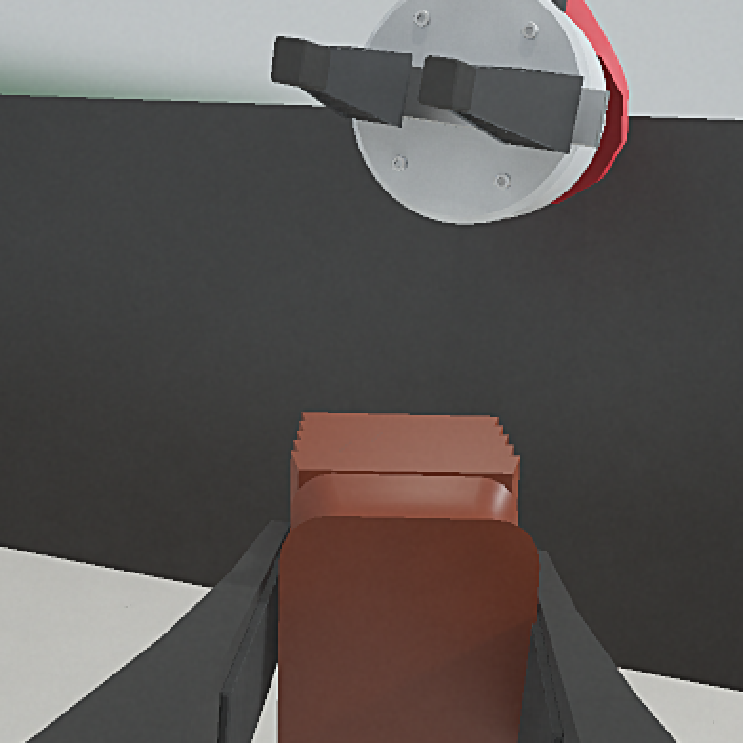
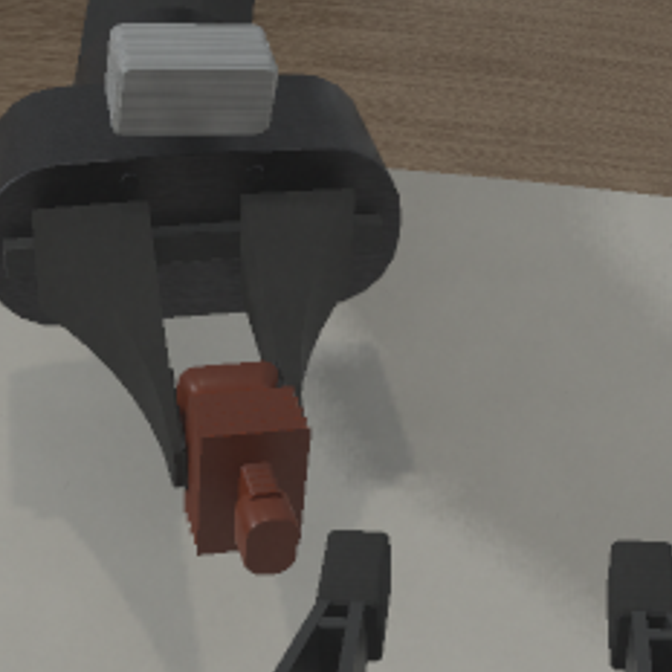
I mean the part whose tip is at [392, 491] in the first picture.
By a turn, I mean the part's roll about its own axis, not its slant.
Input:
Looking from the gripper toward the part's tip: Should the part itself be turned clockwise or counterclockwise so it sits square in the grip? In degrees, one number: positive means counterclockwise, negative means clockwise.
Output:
-3

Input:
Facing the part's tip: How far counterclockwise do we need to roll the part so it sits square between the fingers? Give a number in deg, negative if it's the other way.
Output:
3

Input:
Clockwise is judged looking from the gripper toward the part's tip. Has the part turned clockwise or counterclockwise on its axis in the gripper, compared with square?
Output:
counterclockwise

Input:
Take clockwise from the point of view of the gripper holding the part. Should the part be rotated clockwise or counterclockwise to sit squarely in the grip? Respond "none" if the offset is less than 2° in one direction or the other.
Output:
clockwise
